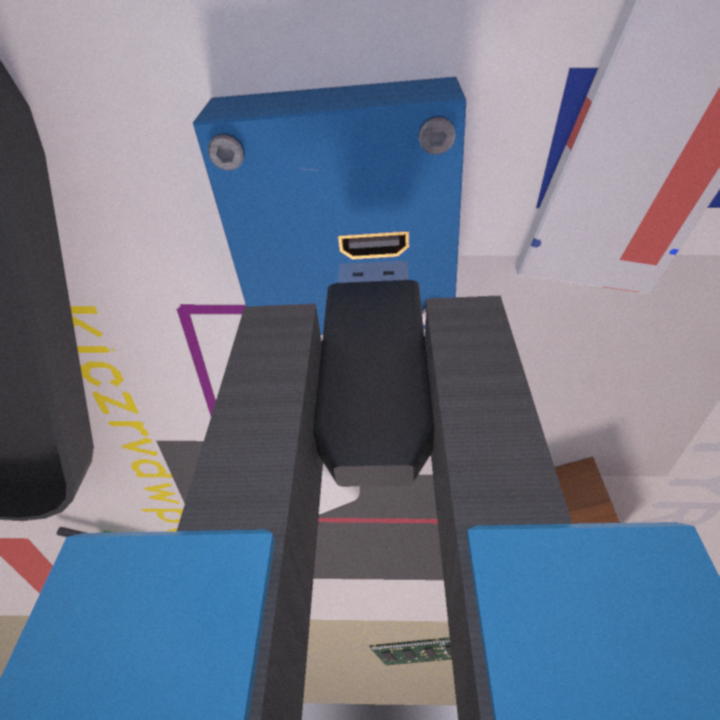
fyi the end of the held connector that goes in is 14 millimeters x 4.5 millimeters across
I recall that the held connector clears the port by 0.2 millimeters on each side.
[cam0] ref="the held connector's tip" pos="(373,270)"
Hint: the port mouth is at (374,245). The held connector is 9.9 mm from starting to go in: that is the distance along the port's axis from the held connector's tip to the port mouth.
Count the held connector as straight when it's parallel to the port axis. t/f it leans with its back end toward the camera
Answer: false

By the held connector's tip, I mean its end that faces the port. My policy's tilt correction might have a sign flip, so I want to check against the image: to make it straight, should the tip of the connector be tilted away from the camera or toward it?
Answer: The tip should be tilted away from the camera.

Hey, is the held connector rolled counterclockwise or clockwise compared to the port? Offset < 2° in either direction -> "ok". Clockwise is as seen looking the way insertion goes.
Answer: ok

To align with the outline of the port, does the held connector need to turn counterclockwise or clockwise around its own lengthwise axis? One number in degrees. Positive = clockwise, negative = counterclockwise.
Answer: -1

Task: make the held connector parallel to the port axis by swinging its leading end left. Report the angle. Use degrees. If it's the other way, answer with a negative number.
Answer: 0

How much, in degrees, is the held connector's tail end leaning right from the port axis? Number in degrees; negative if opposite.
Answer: 0

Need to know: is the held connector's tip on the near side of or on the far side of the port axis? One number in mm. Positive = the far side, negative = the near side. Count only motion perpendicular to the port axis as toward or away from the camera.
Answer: 0.1

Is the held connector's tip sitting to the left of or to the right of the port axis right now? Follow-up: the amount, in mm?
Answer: Left, 0.1 mm

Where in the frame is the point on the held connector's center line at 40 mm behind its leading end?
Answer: (374,422)

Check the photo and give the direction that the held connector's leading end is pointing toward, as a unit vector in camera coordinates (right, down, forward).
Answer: [0.02, -0.71, 0.70]

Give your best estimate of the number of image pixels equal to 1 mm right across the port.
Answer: 4.5

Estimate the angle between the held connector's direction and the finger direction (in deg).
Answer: 2°

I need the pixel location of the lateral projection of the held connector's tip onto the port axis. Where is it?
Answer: (374,270)

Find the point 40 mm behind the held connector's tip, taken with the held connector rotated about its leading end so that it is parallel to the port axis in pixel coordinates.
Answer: (374,415)

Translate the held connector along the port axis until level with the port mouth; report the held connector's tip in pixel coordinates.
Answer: (373,246)
